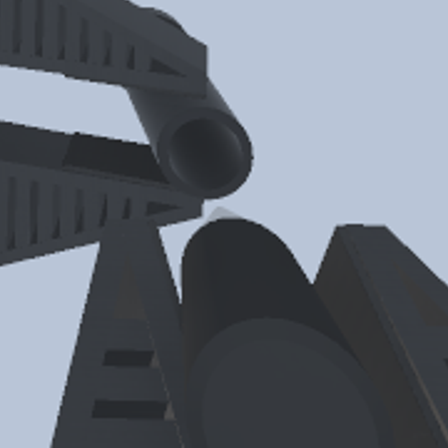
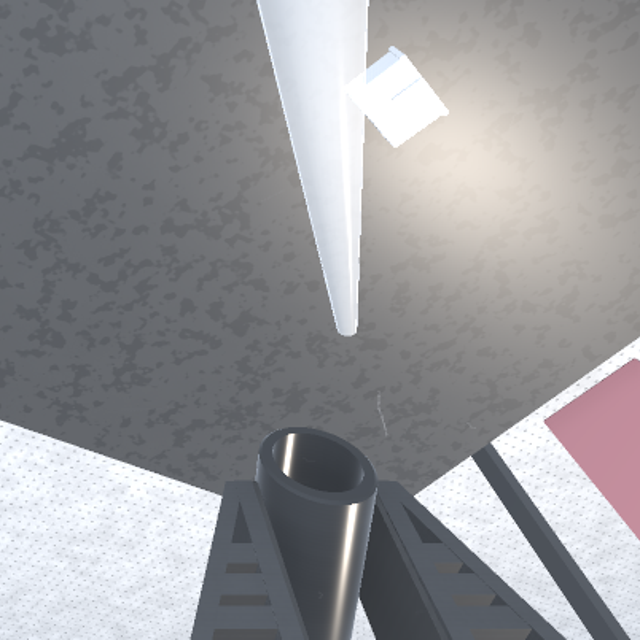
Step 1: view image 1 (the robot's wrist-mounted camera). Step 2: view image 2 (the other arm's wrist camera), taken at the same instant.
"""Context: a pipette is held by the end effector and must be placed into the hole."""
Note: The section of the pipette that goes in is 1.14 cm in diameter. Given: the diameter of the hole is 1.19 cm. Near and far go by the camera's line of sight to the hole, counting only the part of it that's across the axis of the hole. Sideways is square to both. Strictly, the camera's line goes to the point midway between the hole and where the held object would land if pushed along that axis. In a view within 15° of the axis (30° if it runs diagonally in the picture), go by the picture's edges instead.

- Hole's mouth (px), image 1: (205, 154)
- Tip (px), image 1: (221, 214)
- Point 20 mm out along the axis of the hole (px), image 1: (235, 208)
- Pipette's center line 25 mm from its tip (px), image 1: (229, 240)
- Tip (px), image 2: (347, 329)
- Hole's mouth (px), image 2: (316, 461)
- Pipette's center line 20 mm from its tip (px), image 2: (333, 200)
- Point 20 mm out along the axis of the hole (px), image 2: (334, 335)
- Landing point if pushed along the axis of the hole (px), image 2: (326, 474)
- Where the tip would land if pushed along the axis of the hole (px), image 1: (189, 154)
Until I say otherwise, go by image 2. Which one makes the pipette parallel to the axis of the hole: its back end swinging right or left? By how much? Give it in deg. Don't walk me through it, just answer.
Right, 9.6 deg
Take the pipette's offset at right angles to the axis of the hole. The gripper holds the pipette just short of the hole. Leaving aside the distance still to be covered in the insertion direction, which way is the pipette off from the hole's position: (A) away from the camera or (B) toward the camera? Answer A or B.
B
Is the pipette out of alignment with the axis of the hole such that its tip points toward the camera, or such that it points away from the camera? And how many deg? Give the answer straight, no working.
Away, 17.4 deg
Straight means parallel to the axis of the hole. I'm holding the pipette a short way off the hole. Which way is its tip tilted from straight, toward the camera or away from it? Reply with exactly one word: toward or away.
away
